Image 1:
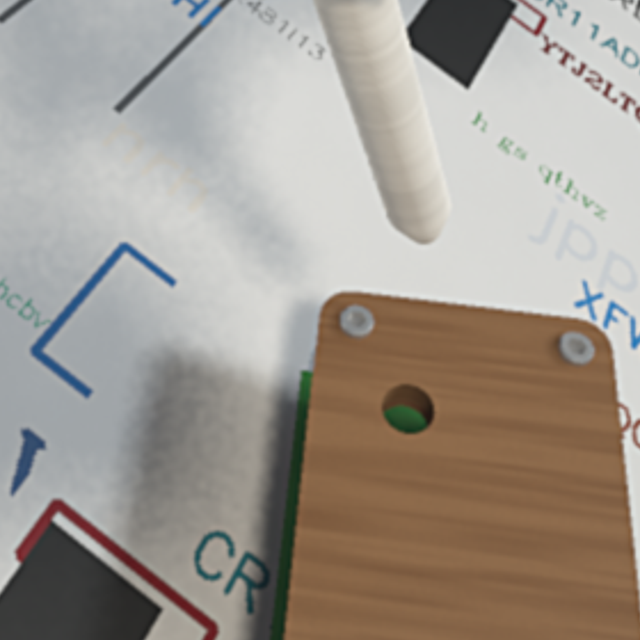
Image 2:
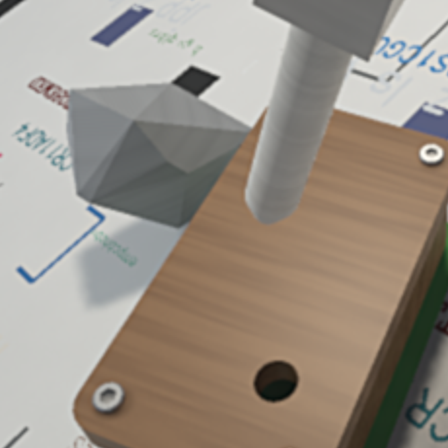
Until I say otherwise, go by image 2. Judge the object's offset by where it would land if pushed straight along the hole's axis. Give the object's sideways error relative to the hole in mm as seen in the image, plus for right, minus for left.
+3.9 mm
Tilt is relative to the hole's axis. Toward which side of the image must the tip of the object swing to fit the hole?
Right
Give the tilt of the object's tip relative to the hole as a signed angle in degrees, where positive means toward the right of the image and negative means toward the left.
-14°
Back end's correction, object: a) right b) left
b
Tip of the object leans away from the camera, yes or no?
Yes
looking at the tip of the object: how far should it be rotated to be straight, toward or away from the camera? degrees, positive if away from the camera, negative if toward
-10°
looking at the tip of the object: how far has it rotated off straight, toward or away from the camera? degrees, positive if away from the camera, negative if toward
+10°
